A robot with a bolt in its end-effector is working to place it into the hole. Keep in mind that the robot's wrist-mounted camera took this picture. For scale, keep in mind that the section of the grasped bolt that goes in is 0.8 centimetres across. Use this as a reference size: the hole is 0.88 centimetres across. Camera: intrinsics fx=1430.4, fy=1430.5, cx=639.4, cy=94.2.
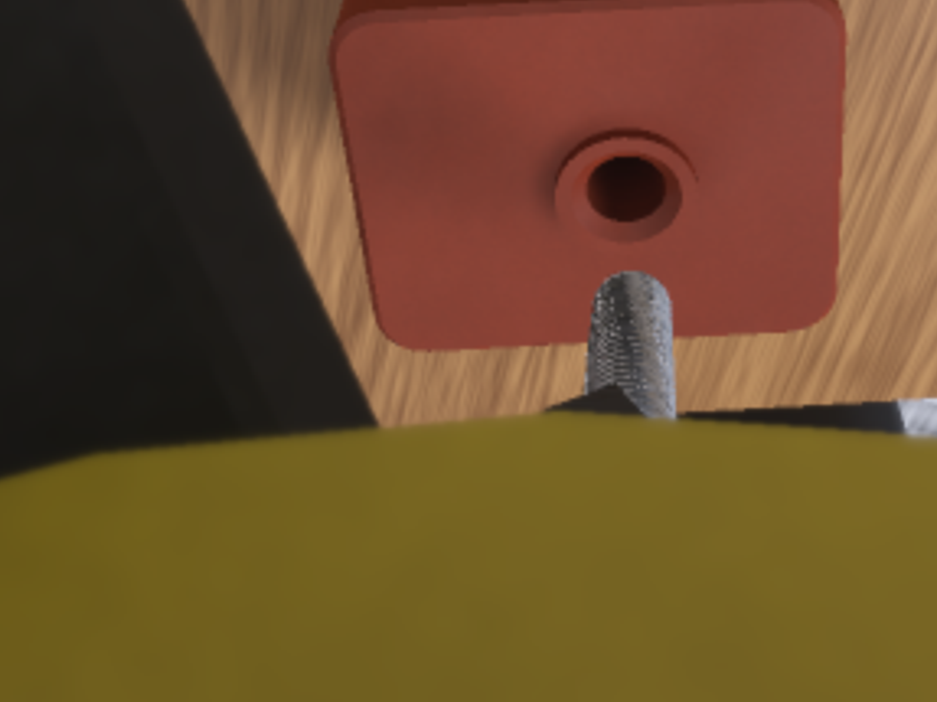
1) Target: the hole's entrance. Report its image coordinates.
[626, 198]

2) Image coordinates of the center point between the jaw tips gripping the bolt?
[637, 522]

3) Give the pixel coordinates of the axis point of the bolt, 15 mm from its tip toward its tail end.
[629, 367]

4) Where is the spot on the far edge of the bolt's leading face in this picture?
[632, 341]

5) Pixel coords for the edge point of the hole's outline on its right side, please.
[666, 196]

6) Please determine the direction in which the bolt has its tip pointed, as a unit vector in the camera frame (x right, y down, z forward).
[0.01, -0.23, 0.97]

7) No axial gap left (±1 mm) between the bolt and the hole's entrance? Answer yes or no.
No

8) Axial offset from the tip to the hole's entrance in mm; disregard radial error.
16 mm

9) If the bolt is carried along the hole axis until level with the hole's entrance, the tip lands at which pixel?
[627, 211]

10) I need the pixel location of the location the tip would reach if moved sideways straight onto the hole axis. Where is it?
[630, 291]

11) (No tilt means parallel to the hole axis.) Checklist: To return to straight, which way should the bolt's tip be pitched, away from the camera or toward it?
The tip should be pitched 18.1° toward the camera.

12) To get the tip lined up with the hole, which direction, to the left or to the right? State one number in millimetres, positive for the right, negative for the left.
0

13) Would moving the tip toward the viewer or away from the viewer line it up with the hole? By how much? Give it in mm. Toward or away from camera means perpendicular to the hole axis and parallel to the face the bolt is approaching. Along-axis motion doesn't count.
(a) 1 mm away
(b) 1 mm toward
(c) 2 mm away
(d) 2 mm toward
d

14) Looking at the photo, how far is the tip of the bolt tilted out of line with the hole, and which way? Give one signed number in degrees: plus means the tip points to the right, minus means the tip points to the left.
1.6°
